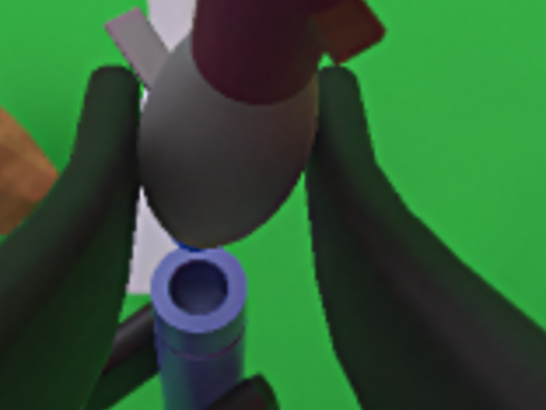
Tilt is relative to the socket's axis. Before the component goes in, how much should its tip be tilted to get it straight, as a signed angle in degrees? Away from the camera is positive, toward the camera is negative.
-11°
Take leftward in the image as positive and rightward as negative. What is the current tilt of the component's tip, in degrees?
7°
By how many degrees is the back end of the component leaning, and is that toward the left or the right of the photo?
7°, toward the right.
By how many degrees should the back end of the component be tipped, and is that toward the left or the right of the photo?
7°, toward the left.
